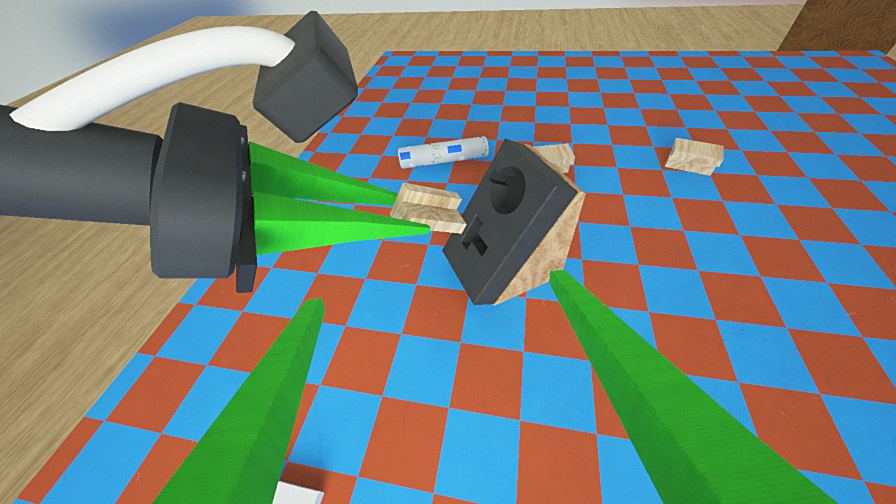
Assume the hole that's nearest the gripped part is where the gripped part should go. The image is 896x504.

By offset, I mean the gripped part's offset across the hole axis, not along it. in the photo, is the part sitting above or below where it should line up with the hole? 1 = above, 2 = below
1
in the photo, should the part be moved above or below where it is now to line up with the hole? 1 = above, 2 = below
2
